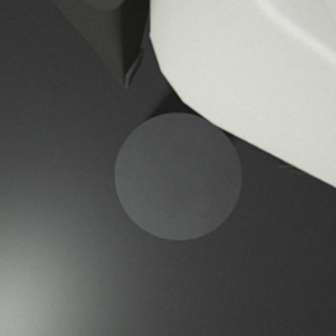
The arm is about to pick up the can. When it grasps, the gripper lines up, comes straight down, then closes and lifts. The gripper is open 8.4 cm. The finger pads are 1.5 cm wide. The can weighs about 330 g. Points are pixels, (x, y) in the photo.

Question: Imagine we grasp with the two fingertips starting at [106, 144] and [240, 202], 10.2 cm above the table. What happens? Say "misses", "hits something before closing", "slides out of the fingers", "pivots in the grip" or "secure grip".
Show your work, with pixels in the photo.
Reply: Way in: clear.
The fingers overlap it by 2.0 cm from their tips.
Width at the pads: 6.5 cm
Once gripped, the pads press on it head-on.
Weight: about 330 g
Center of mass: [163, 172], 0.1 cm horizontally from the middle of where it's gripped
The pads can hold that.
Answer: secure grip
